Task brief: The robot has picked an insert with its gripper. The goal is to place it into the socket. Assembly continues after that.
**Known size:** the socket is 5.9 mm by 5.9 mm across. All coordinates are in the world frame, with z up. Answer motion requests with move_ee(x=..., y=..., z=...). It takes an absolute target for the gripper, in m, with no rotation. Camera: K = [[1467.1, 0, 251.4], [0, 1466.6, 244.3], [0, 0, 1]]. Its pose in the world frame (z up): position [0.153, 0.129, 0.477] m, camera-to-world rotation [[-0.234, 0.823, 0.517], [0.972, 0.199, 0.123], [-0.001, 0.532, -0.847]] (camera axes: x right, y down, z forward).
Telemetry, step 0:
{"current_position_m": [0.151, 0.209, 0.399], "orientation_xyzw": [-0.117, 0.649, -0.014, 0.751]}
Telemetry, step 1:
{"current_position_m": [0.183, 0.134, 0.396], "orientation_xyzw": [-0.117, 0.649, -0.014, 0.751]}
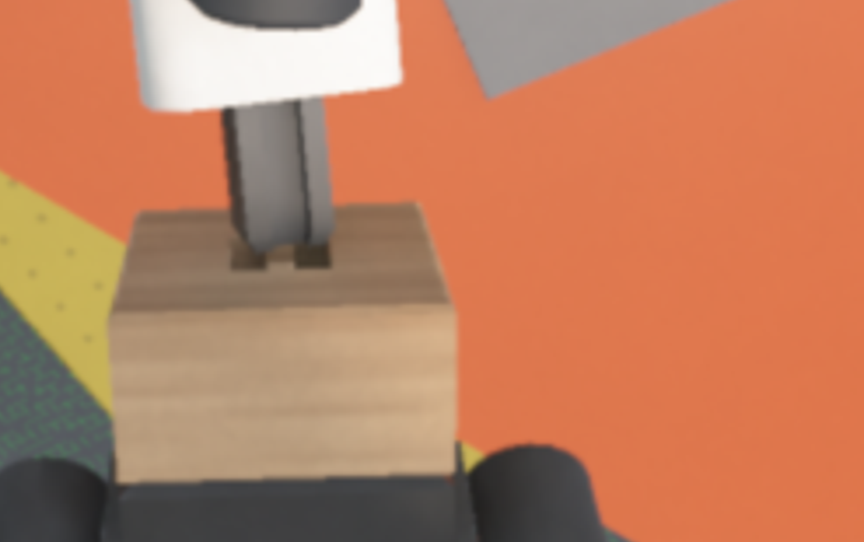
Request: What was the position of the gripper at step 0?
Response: [0.151, 0.209, 0.399]
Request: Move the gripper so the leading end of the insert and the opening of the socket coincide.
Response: move_ee(x=0.184, y=0.134, z=0.396)
